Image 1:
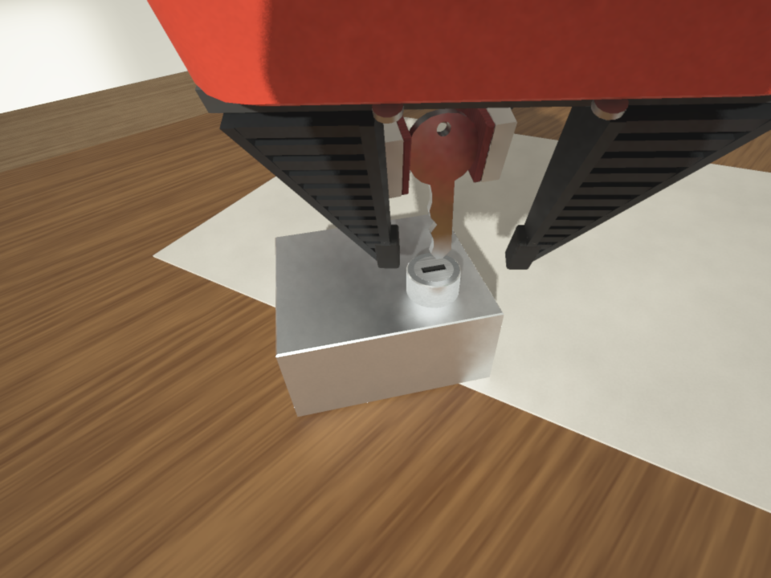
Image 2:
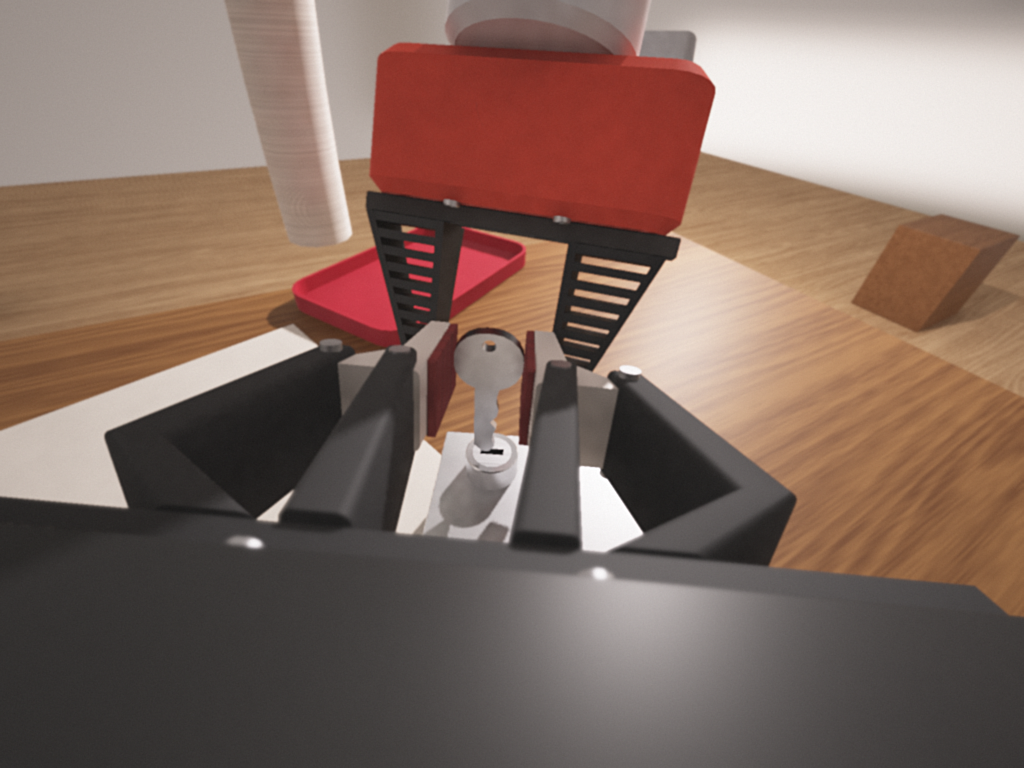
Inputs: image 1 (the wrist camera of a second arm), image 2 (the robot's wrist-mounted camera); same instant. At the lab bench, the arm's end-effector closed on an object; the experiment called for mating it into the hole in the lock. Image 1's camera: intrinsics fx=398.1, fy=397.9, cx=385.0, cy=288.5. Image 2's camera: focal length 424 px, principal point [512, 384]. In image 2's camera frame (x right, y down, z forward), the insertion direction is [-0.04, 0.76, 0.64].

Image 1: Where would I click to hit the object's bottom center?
[438, 256]
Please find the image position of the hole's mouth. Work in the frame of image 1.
[433, 268]
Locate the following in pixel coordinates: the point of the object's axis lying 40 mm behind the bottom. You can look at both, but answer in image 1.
[441, 144]
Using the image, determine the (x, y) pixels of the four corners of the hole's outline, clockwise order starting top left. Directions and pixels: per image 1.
[420, 268], [443, 264], [446, 269], [423, 273]
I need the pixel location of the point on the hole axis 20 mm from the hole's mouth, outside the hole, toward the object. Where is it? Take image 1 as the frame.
[436, 220]
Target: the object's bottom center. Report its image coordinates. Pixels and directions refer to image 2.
[485, 448]
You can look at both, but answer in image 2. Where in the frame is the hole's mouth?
[492, 451]
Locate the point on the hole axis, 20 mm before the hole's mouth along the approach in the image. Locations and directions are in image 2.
[492, 411]
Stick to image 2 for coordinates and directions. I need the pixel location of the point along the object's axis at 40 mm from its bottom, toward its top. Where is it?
[489, 357]
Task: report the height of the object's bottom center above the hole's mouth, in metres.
0.0037 m
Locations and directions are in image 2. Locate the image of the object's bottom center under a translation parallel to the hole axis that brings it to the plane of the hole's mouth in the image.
[485, 454]
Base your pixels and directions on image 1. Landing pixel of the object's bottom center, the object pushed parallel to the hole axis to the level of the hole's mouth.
[438, 264]
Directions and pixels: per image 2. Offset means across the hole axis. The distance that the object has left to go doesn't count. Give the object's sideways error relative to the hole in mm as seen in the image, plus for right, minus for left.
-2.4 mm
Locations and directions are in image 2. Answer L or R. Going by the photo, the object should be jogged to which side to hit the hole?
R
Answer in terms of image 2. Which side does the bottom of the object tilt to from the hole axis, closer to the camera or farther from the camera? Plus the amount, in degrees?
0°
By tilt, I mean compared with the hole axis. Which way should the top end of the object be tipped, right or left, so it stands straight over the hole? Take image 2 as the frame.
It should be tipped left.
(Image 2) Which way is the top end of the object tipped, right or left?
It's tipped right.
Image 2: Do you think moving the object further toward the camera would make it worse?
Yes
